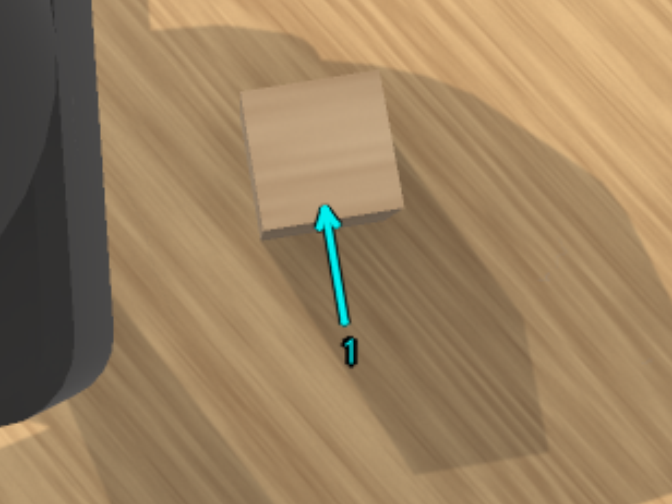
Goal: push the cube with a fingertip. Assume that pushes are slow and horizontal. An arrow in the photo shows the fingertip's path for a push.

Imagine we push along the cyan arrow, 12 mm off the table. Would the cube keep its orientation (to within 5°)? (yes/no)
yes
